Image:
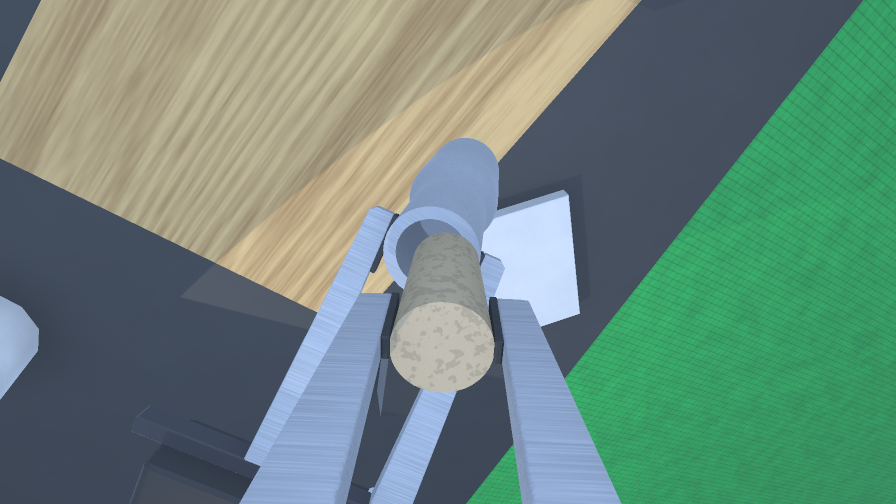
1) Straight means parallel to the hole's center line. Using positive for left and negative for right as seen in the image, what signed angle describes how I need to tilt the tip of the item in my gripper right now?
-6°
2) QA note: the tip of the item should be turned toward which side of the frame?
Right
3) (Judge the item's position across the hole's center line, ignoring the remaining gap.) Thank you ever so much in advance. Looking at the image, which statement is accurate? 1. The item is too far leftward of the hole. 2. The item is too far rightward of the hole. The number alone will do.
2
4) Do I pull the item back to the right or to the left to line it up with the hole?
left
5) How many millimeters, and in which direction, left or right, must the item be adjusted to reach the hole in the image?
5 mm, left
